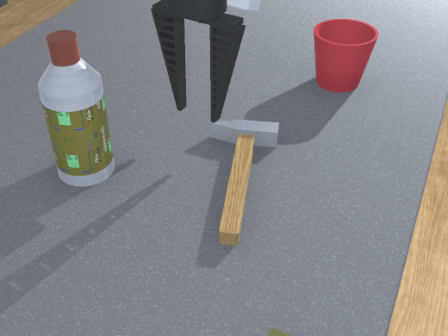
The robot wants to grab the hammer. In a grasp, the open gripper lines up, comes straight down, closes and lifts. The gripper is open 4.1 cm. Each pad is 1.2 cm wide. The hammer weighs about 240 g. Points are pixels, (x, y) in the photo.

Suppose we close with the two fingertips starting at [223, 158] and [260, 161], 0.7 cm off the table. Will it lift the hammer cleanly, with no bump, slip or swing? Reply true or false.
true
